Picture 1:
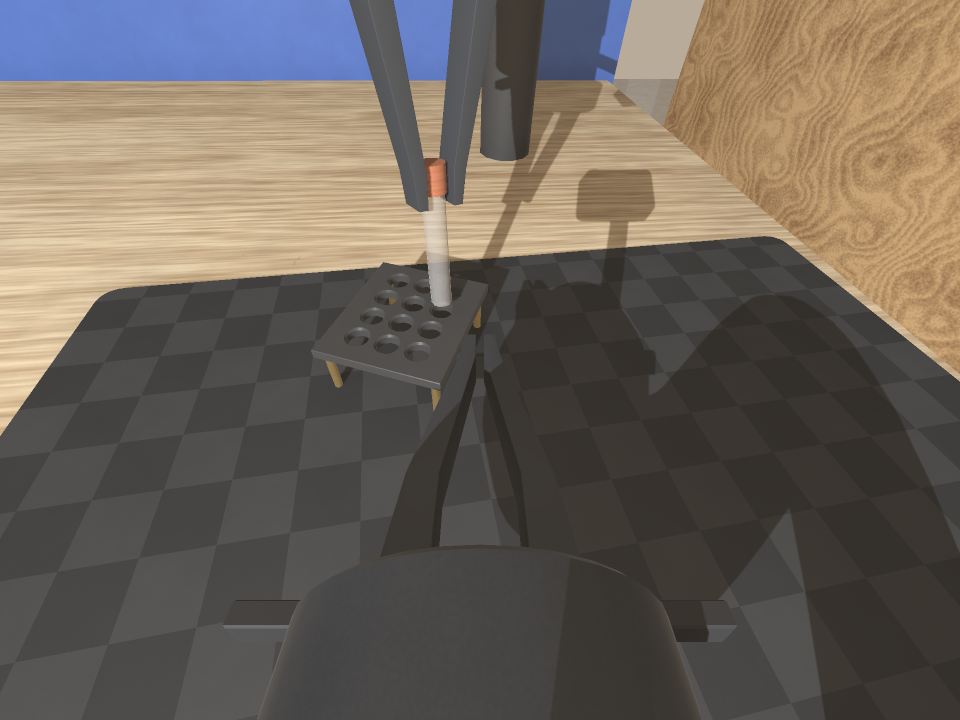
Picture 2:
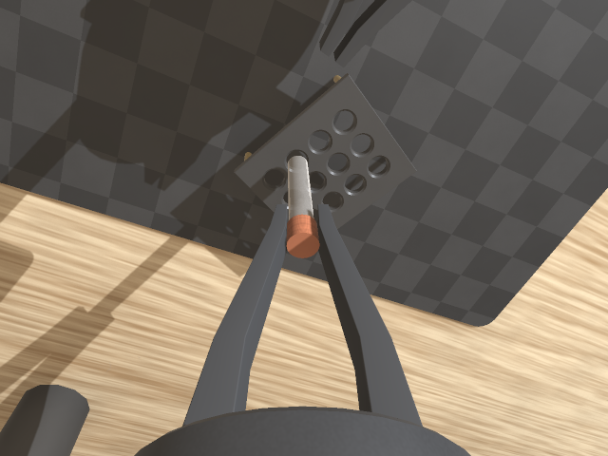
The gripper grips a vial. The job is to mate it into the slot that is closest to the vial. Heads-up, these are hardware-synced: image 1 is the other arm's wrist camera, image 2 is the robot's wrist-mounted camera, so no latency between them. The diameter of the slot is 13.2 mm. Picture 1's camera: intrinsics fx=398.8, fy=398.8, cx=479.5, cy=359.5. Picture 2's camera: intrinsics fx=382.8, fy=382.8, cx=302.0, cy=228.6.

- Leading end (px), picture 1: (441, 301)
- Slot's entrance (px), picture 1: (441, 309)
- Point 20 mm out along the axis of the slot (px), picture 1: (440, 284)
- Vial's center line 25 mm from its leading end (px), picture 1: (438, 264)
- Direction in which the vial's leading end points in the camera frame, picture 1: [0.01, 0.75, 0.66]
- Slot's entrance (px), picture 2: (296, 161)
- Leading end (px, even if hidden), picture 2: (297, 164)
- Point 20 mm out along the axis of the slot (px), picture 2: (299, 173)
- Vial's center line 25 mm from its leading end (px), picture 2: (298, 184)
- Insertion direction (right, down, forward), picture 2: [-0.08, -0.50, 0.86]
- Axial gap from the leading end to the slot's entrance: 7.1 mm
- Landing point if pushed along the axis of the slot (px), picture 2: (296, 160)
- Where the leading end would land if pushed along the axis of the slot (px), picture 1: (442, 310)

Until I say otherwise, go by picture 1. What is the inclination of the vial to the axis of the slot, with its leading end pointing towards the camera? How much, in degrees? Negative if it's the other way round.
7

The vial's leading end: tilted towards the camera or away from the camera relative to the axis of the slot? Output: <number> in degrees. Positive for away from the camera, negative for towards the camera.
-7

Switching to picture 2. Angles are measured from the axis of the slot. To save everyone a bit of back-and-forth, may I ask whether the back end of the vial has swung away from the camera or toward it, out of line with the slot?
Away
